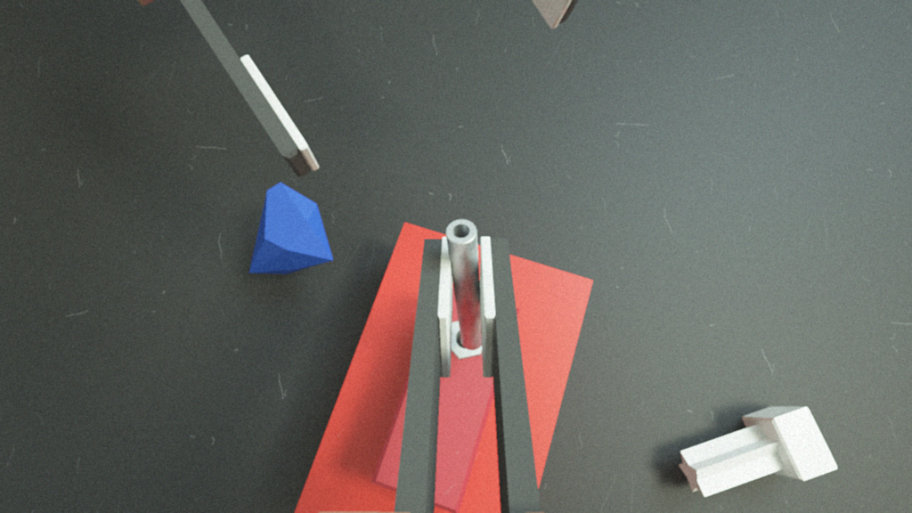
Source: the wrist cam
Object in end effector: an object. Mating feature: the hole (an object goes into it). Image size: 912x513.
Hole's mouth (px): (466,338)
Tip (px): (472,340)
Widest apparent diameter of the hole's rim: 22 px
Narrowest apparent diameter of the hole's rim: 21 px
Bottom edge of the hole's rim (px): (466,348)
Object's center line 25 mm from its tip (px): (468,301)
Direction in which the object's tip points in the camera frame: [0.07, 0.57, 0.82]
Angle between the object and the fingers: 72°
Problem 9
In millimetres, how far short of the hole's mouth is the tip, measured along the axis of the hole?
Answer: Hard to tell from nearly end-on: probably 8 to 26 mm. A side view would help.
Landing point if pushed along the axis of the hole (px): (471,343)
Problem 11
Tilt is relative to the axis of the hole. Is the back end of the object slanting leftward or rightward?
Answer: It slants leftward.
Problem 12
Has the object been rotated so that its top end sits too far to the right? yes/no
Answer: no
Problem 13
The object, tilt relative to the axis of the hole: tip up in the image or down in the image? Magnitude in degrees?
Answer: 19° down
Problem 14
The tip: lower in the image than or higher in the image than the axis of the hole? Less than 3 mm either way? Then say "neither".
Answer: neither
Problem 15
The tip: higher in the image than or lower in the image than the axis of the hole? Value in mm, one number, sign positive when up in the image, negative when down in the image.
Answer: -2.0
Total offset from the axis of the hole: 2.7 mm
